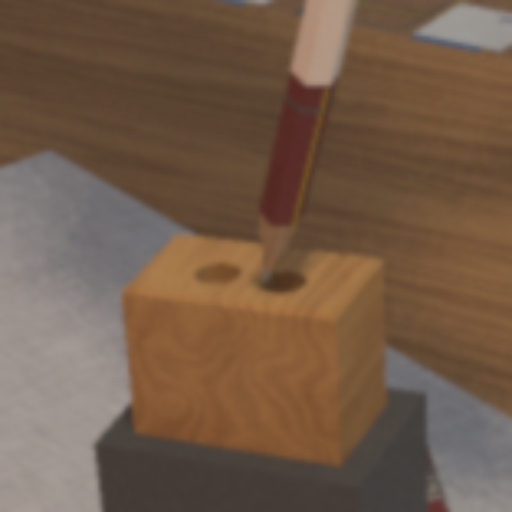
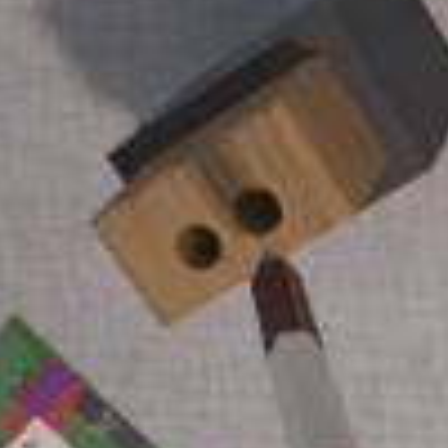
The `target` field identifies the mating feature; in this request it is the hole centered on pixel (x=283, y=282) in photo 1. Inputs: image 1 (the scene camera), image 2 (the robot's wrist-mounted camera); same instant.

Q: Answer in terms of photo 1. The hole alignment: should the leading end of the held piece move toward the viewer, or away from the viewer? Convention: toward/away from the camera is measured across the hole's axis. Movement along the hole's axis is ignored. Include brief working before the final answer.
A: Photo 1: leading end at [264, 281], hole at [283, 282]
Photo 2: leading end at [266, 246], hole at [257, 210]
Let g be the gap along the axis, d the offset away from photo 1's camera, and s the offset to the right in photo 1
s ≈ -3.4 mm
In photo 1 it looks 0.3 mm out along the axis: 0.89 g + 0.45 d = 0.3
In photo 2 it looks 4.9 mm across the axis (right is positive): -1.0 d - 0.08 s = 4.9
Solving: g = 2.7 mm, d = -4.6 mm
Answer: away

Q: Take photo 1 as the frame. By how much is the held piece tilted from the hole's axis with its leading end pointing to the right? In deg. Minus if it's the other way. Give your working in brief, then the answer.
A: Leading end at [264, 281]
50 mm back along its center line: [318, 57]
If it were straight, that would be at [249, 16]
The difference has a component of 66.1 px to the right
At about 5.93 px/mm, that's 66.1 / 5.93 = 11.1 mm
Its rear end leans asin(11.1 / 50) = 13° that way, so its leading end points to the left
Answer: -13

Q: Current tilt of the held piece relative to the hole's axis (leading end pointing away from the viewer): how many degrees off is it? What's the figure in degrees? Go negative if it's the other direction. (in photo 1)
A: 16

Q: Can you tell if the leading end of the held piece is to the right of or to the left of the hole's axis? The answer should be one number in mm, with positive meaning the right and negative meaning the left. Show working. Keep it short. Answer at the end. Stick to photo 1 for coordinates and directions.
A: Leading end at [264, 281], hole at [283, 282]
Gap along the axis ≈ 2.7 mm
Pushed straight in, it lands at [265, 295]
Its miss has a component of 18.5 px to the left
Scale that way ≈ 5.39 px/mm
Offset = 18.5 / 5.39 = 3.4 mm
Answer: -3.4

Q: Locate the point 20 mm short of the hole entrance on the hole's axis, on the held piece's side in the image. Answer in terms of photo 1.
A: [278, 181]

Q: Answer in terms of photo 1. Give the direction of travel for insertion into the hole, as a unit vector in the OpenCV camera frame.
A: [0.11, 0.77, 0.63]

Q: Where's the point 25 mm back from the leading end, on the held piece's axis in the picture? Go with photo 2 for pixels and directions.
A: [280, 299]

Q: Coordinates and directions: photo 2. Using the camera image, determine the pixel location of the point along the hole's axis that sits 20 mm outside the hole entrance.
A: [224, 255]

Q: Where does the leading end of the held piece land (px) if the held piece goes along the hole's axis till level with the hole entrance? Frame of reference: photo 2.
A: [270, 240]

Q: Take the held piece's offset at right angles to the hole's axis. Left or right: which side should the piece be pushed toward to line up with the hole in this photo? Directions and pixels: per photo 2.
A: left

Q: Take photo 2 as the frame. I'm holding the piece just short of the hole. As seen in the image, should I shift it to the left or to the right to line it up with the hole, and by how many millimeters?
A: To the left, 1.7 mm
